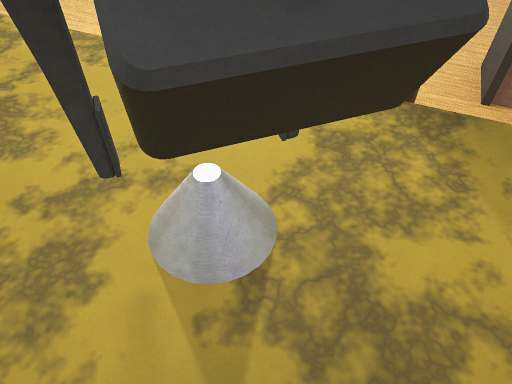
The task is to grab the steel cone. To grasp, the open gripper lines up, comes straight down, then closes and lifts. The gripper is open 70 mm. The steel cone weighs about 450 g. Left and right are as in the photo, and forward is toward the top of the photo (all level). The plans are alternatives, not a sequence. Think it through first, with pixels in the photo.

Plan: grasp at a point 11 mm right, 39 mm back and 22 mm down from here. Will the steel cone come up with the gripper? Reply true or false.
Open fingertips: (139, 278) and (305, 231)
Their height above the table: 29 mm
Way in: clear.
Between the pads: nothing. They close 20 mm to the side of it.
Answer: false

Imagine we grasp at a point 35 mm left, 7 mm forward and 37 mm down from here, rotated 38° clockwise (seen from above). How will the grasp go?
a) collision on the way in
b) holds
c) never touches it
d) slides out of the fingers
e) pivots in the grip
Open fingertips: (85, 180) and (205, 213)
Their height above the table: 14 mm
Way in: a finger hits the steel cone at (198, 180).
Answer: a
